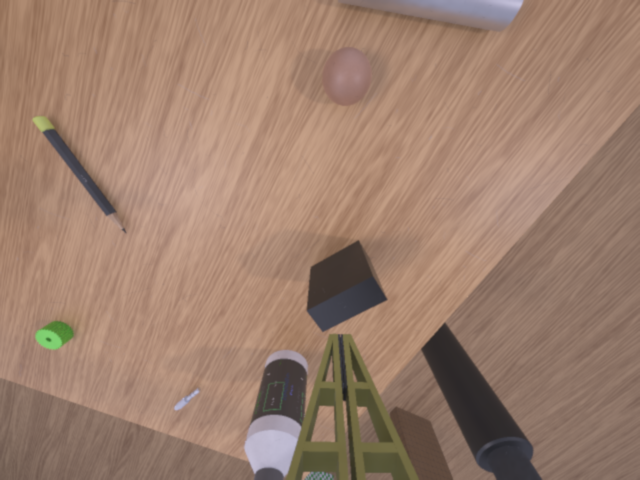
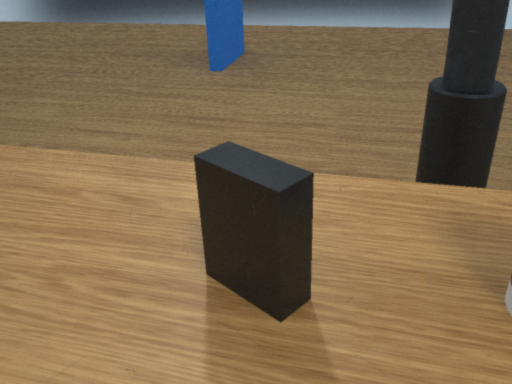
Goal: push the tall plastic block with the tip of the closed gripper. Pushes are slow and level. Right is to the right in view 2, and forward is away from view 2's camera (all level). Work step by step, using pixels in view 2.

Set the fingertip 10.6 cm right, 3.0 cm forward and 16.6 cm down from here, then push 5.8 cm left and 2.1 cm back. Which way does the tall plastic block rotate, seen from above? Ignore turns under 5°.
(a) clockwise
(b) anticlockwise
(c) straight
Center of mass: [253, 229]
Path: [357, 261] to [267, 284]
Looking along the push, its line passes 1.6 cm left of the center of mass.
Pushing on the left turns it clockwise.
Answer: a
